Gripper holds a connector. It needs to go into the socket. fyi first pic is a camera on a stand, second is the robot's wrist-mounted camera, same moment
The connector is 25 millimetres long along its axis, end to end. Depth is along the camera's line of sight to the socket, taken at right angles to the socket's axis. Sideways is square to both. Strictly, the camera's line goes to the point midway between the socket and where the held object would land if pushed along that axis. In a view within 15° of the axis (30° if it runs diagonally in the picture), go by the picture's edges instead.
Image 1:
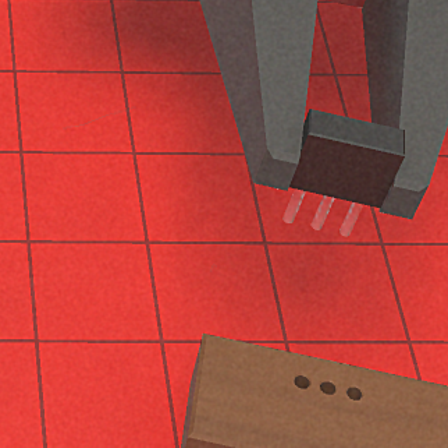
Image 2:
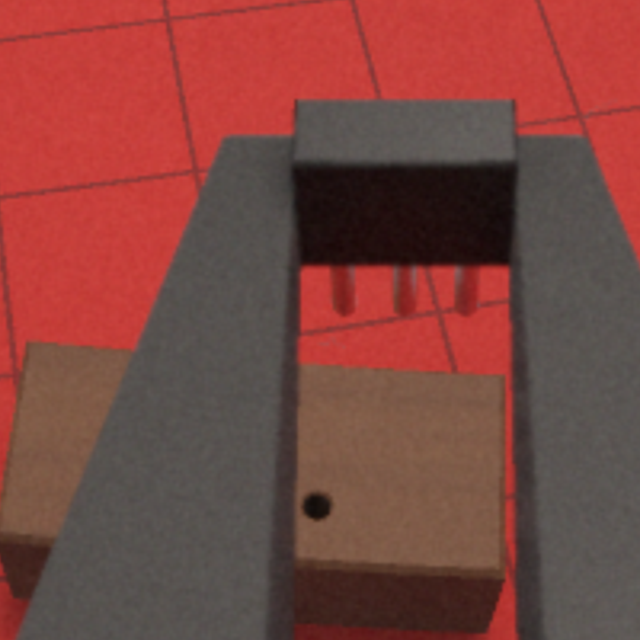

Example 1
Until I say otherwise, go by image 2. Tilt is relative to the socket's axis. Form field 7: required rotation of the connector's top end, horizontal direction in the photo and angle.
Right, 4°
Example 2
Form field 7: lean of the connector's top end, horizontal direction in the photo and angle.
Left, 4°
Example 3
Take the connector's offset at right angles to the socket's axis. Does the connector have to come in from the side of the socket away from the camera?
No
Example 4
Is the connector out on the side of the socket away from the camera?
No
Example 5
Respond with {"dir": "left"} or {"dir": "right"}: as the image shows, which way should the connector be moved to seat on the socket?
{"dir": "left"}
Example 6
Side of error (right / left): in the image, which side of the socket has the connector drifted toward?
Right
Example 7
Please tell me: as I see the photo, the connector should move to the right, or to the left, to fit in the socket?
To the left
